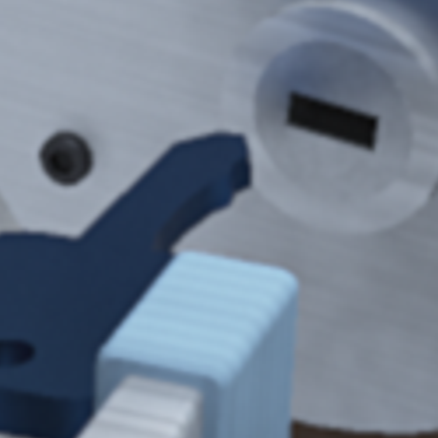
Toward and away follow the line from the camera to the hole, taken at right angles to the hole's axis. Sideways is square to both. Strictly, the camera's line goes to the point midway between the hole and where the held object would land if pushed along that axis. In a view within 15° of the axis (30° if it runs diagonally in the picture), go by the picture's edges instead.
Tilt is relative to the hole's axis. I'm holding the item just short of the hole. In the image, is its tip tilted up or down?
Up
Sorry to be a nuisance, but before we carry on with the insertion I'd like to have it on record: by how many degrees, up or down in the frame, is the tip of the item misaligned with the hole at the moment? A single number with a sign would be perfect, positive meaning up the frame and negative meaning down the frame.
+2.1°
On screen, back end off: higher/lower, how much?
Lower, 2.1°
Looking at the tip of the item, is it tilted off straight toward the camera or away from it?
Toward
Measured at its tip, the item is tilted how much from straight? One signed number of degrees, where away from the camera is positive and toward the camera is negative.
-1.7°
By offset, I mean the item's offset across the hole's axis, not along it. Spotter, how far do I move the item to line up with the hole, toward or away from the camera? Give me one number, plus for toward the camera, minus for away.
+5.6 mm
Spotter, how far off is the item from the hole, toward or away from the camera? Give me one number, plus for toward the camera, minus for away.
-5.6 mm
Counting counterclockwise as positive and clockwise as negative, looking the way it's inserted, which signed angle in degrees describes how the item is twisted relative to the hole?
8.9°
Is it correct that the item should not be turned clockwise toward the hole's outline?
No
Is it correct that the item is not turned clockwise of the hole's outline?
Yes
